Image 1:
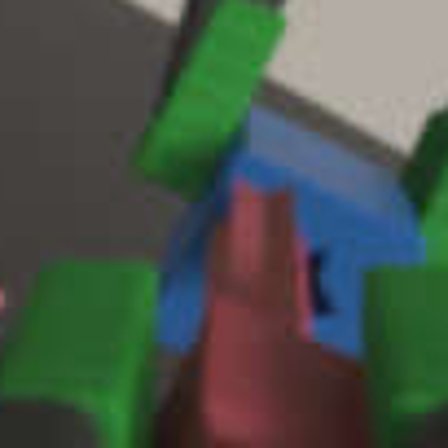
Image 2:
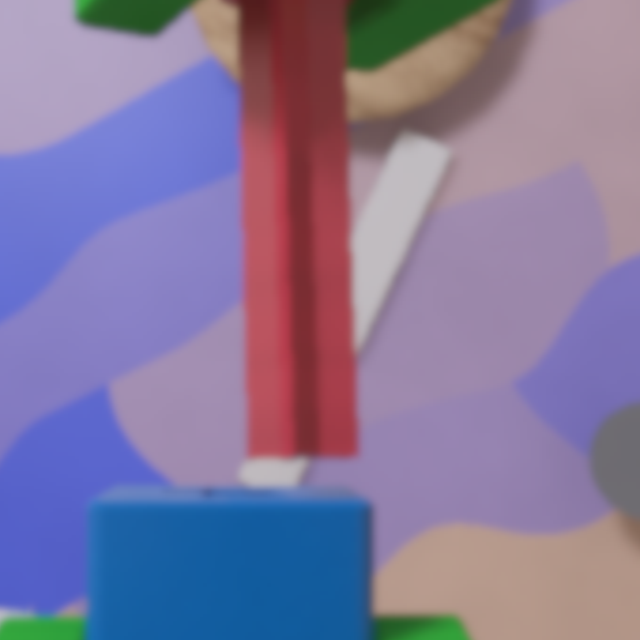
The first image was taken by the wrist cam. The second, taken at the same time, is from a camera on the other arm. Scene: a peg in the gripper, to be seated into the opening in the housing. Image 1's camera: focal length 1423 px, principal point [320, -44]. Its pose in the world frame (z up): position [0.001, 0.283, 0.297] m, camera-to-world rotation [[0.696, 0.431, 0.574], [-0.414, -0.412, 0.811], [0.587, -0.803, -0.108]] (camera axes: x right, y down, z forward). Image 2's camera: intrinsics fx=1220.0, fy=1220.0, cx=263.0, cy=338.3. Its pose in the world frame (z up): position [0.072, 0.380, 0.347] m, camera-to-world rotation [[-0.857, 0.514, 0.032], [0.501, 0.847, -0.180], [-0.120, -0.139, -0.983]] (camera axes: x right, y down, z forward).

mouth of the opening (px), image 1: [286, 288]
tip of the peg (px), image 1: [259, 219]
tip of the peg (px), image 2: [306, 458]
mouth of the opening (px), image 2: [231, 491]
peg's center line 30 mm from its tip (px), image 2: [294, 39]
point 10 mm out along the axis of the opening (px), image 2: [231, 354]
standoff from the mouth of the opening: 3 mm
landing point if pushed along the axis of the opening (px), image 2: [306, 495]
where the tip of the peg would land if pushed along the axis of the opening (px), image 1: [259, 211]
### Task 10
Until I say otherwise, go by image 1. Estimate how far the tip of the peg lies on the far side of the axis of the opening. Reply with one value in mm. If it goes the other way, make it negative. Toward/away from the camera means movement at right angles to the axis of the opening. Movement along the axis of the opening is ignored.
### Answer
-7
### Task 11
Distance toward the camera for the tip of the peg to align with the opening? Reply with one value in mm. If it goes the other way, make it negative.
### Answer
-7
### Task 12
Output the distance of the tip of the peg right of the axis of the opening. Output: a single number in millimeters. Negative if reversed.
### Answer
-2
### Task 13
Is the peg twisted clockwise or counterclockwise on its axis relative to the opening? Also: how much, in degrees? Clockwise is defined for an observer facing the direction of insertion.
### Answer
counterclockwise, 2°
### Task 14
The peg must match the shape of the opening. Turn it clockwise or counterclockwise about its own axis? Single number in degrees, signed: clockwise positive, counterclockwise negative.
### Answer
2
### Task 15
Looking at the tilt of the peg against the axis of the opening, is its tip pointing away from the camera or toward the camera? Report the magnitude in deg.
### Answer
toward, 3°
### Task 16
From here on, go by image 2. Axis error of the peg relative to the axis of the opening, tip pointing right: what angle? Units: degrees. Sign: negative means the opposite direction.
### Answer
1
